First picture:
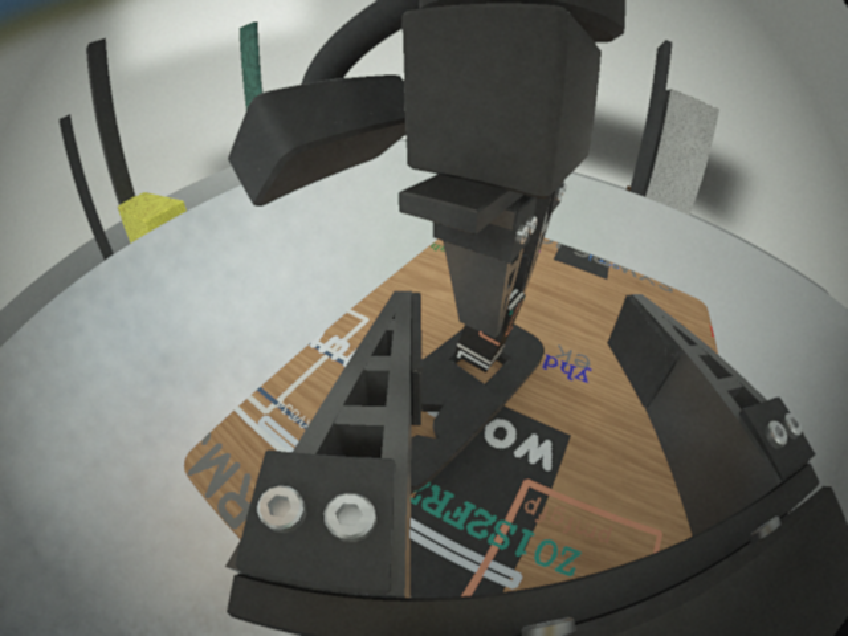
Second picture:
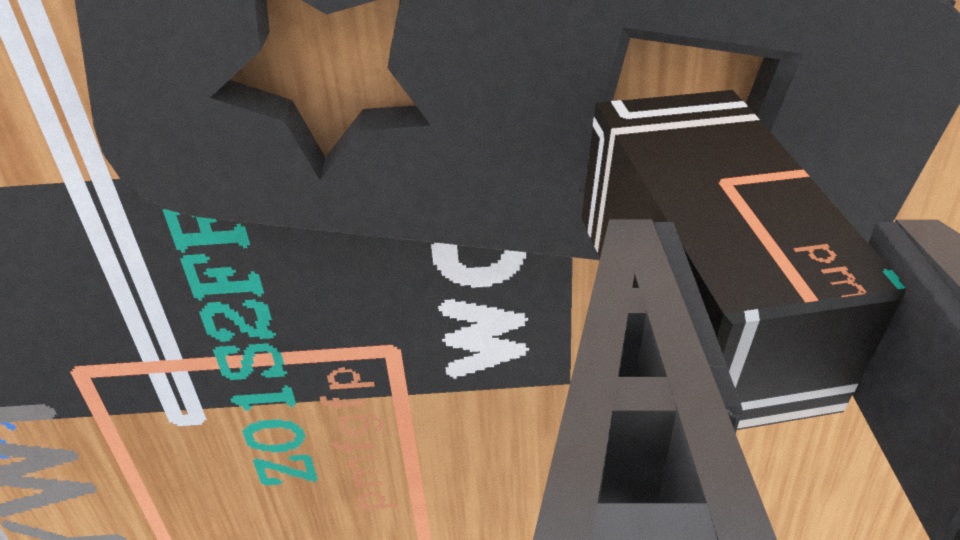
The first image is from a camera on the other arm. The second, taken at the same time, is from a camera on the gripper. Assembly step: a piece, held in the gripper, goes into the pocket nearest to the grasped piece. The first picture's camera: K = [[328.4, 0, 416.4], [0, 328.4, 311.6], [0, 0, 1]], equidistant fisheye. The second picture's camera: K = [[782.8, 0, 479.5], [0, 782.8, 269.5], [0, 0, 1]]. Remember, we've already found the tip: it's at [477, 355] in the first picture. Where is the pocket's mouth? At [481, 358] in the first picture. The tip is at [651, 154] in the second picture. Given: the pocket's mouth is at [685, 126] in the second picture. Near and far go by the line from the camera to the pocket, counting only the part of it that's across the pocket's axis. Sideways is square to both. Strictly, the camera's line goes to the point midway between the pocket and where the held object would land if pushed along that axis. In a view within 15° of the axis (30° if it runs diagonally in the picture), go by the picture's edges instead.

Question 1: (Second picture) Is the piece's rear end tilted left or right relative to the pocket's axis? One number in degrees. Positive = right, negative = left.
5
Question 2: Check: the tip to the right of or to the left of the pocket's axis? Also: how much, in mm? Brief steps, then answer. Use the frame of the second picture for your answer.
Tip at [651, 154], pocket at [685, 126]
Gap along the axis ≈ 8.4 mm
Pushed straight in, it lands at [639, 125]
Its miss has a component of 41.1 px left
Scale that way ≈ 7.41 px/mm
Offset = 41.1 / 7.41 = 5.5 mm
Answer: Left, 5.5 mm
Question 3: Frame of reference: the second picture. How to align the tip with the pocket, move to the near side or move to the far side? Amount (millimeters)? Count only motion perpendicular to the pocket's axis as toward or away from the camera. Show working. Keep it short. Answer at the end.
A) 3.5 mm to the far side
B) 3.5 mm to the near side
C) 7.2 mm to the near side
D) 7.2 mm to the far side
The second picture: tip at [651, 154], pocket at [685, 126]
The first picture: tip at [477, 355], pocket at [481, 358]
Let g be the gap along the axis, d the offset away from the second picture's camera, and s the offset to the right in the second picture
s ≈ -5.5 mm
In the second picture it looks 1.1 mm out along the axis: 0.52 g + 0.86 d + 0.04 s = 1.1
In the first picture it looks -2.3 mm across the axis (right is positive): 0.98 d - 0.21 s = -2.3
Solving: g = 8.4 mm, d = -3.5 mm
Answer: A
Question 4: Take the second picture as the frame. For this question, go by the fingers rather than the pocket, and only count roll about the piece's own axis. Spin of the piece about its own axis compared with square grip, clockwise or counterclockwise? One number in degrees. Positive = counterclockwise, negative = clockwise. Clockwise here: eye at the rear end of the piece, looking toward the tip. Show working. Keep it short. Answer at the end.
Across its tip, its midline runs from [591, 160] to [710, 147]
Square in the fingers, that would run from [591, 161] to [710, 147]
So it's rolled about 1° clockwise
Answer: -1
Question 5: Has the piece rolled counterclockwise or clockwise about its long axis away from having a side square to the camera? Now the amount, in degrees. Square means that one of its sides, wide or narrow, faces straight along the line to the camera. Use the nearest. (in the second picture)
Clockwise, 35°
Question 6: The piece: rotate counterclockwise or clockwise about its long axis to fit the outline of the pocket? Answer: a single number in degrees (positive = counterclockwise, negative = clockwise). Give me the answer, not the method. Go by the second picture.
-9
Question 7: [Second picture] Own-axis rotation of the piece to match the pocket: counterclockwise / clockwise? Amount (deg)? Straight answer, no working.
Clockwise, 9°
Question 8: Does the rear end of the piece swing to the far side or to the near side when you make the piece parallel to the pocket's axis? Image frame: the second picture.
Near side
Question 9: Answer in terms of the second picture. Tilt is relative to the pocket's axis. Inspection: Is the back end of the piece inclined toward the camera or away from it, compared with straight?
The back end is inclined 9° away from the camera.
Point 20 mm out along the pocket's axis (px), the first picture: [487, 331]
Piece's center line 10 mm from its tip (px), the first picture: [483, 340]
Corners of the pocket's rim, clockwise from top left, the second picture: [633, 43], [785, 64], [730, 198], [593, 182]
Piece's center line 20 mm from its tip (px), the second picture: [715, 251]
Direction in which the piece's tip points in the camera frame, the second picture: [-0.20, -0.66, 0.73]
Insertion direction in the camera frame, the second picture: [-0.04, -0.60, 0.80]
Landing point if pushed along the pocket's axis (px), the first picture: [475, 366]
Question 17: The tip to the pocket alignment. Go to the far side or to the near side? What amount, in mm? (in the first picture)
Far side, 6.1 mm
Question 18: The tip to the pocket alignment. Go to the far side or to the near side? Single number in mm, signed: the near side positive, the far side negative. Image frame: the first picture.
-6.1
